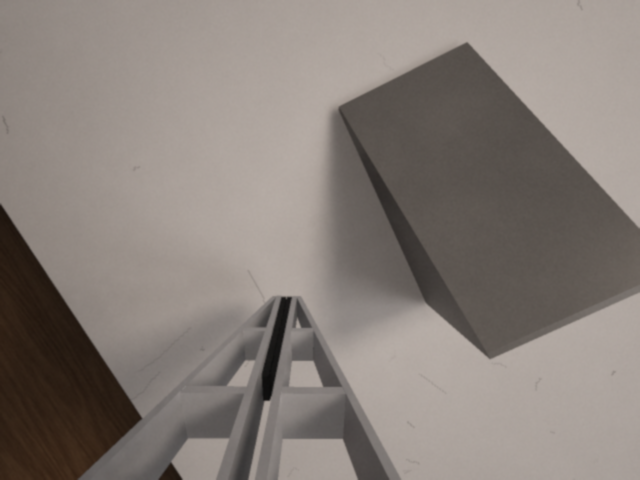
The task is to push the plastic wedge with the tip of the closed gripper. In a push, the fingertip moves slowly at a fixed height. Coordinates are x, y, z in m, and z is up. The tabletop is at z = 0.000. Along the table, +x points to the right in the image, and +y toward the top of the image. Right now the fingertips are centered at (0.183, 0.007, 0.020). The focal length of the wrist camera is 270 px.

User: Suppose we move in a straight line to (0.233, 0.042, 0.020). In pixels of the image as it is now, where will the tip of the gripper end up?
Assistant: (436, 205)

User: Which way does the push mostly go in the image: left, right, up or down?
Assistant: right

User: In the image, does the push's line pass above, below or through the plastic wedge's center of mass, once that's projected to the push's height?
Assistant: Above it

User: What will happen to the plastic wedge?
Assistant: It slides, and turns clockwise by about 15° (seen from above).

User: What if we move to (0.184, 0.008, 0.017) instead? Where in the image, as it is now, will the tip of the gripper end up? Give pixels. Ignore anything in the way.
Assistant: (290, 301)

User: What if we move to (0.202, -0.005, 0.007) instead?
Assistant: (339, 323)

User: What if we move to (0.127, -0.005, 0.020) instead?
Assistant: (128, 340)

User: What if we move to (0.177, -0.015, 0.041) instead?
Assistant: (260, 410)

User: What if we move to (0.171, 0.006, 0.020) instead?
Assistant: (255, 308)
